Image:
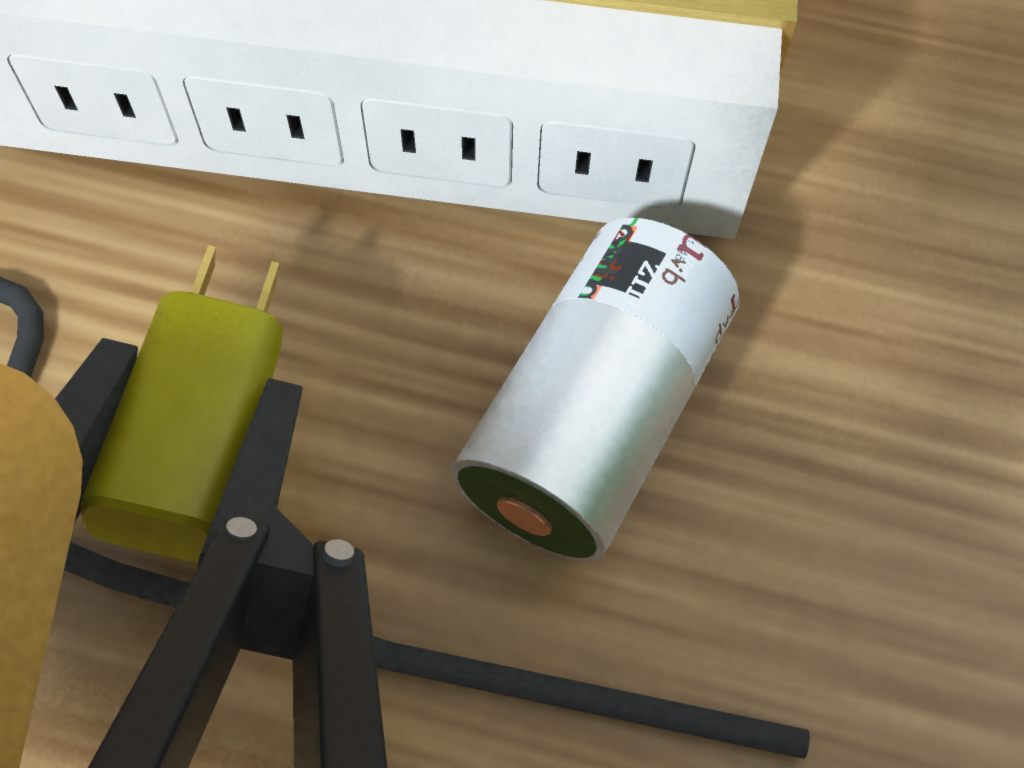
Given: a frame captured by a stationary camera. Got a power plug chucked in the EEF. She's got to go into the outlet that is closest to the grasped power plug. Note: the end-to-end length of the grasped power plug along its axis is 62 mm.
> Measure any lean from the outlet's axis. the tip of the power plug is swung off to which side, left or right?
right
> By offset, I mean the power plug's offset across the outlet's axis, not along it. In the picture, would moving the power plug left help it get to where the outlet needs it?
Yes
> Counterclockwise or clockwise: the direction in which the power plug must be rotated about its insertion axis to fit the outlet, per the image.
counterclockwise
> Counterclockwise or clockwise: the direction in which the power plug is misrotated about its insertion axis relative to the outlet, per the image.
clockwise
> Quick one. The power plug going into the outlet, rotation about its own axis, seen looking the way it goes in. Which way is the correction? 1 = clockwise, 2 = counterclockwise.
2
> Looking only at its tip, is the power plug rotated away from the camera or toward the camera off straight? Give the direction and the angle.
Away from the camera, 8.7°
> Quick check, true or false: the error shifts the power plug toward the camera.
False
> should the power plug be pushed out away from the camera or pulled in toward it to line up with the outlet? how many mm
pulled in toward the camera, 2.8 mm
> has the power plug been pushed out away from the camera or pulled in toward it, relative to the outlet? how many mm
pushed out away from the camera, 2.8 mm
